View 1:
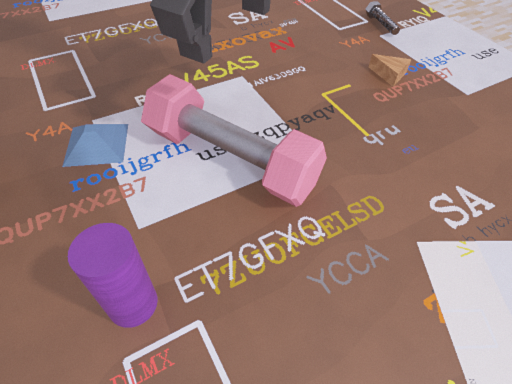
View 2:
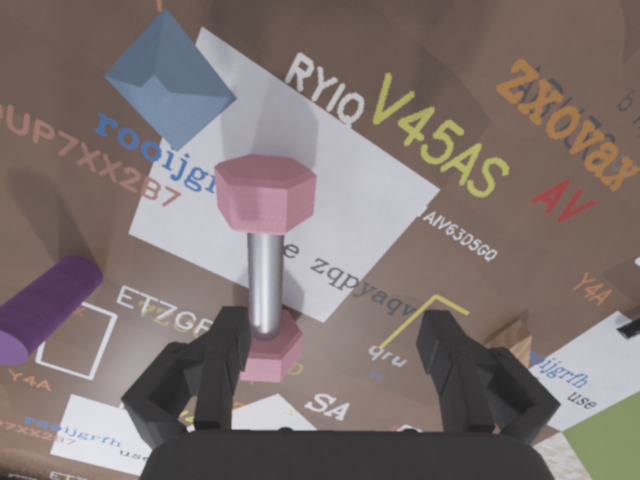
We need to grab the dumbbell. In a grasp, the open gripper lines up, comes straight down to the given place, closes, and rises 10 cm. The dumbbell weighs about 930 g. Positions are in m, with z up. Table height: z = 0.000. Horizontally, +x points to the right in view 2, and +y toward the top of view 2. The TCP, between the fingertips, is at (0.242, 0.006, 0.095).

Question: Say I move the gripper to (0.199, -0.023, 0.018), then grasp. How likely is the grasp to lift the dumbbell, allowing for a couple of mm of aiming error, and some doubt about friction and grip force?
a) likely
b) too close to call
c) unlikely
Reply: a
